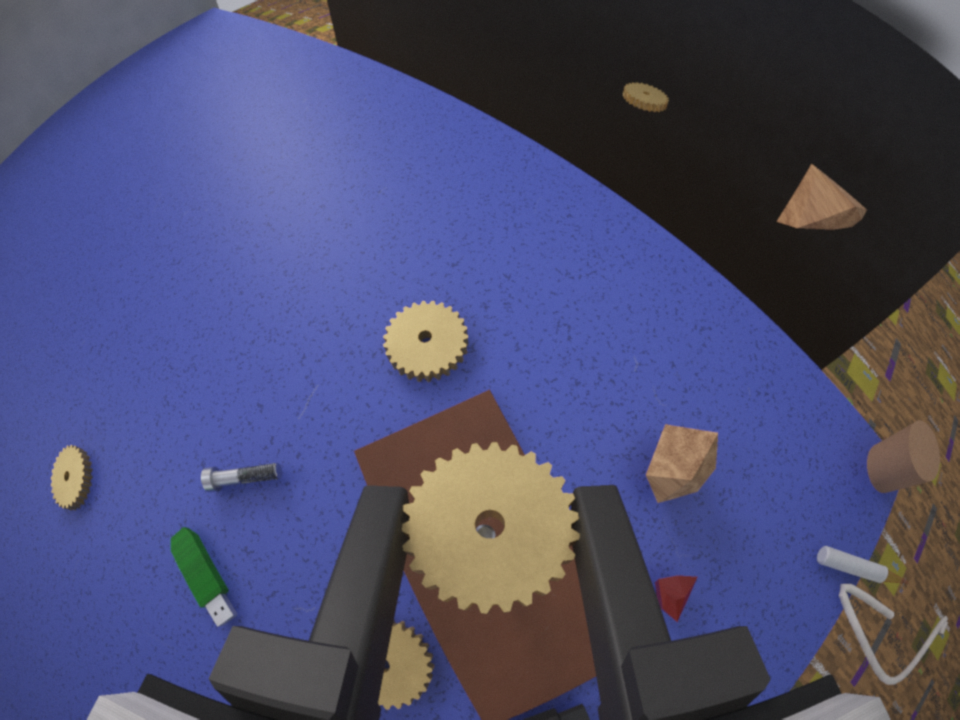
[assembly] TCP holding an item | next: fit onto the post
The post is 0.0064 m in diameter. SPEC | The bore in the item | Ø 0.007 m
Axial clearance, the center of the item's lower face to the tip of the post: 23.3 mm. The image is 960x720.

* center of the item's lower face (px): [490, 530]
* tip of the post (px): [484, 534]
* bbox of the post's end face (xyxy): [476, 526, 492, 542]
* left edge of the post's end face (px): [476, 534]
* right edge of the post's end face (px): [492, 534]
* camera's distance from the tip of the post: 13.1 cm
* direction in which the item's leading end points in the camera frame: [0.04, 0.57, 0.82]
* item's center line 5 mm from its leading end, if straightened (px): [490, 529]
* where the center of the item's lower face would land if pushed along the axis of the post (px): [490, 534]
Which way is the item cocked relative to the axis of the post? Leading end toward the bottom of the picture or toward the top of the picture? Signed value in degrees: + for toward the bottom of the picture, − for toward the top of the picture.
9
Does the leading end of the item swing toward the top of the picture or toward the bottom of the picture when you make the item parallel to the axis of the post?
up
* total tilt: 9 degrees
